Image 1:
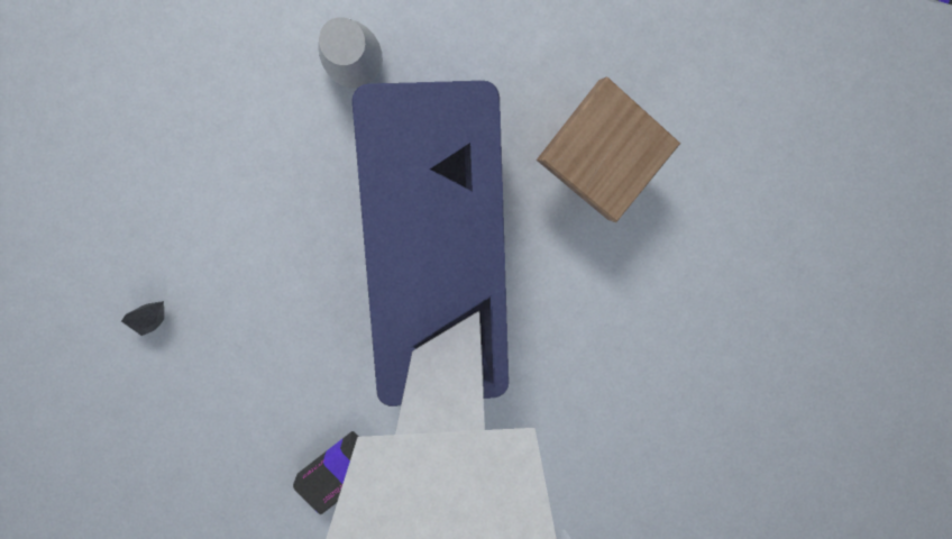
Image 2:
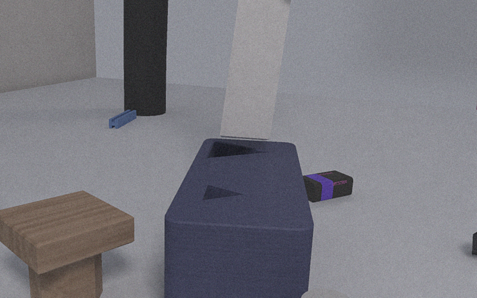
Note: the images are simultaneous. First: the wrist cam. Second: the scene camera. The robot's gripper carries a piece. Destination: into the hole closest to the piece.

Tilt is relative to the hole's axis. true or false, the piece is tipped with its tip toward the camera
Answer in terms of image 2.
true
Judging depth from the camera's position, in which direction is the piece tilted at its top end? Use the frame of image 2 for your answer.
Away from the camera's position
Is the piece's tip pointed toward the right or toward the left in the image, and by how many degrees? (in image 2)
Toward the left, 5.7°
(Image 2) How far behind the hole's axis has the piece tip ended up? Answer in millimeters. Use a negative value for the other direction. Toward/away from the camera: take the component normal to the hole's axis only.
-1.7
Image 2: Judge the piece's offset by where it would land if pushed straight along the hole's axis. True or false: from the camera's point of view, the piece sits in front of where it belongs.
True
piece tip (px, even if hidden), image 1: x=458, y=347
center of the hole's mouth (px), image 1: x=465, y=343
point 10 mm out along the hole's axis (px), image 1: x=467, y=351
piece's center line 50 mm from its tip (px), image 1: x=455, y=417
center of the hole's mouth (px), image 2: x=230, y=149
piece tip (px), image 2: x=237, y=136
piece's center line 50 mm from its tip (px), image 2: x=249, y=49
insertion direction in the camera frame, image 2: [-0.04, 0.97, 0.26]
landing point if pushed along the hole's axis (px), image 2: x=236, y=150
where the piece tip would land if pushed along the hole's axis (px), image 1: x=456, y=341
